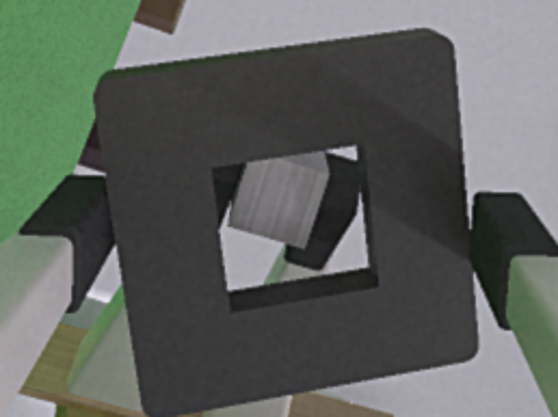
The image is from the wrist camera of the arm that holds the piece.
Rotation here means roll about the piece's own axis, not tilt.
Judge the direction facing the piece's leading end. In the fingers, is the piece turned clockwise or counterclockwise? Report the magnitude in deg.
9° clockwise
